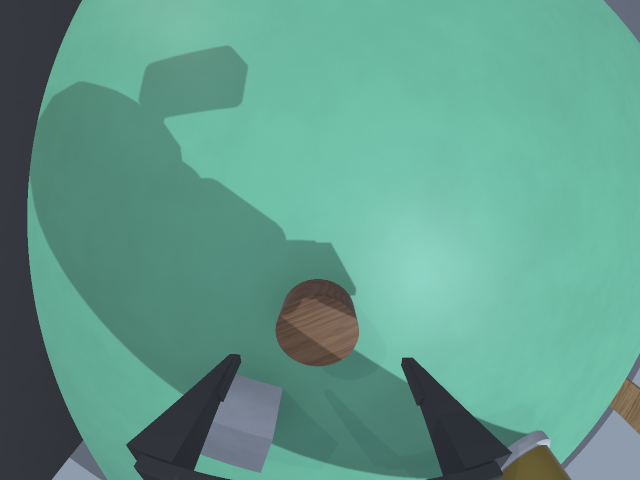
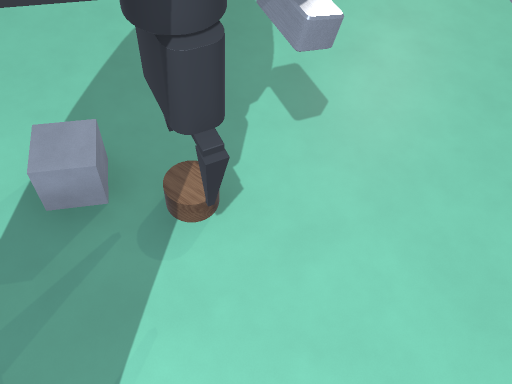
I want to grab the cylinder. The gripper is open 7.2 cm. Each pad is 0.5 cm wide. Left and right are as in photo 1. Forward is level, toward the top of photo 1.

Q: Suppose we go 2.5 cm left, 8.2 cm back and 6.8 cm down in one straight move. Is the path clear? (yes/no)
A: no
